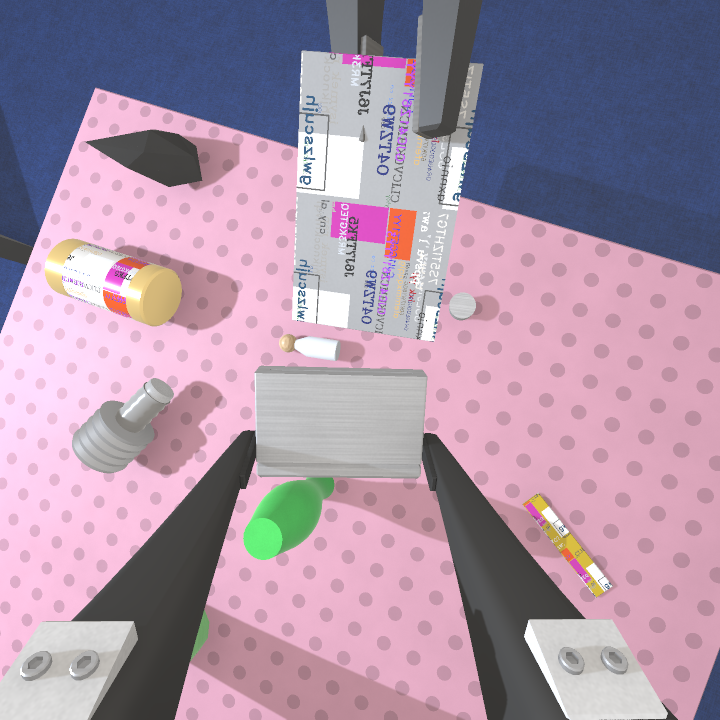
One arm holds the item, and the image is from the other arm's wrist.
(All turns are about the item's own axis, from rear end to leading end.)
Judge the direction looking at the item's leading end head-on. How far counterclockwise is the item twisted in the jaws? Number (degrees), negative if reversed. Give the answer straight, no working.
-28.3
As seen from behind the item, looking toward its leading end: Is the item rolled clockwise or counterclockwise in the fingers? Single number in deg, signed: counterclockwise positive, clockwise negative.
28.3
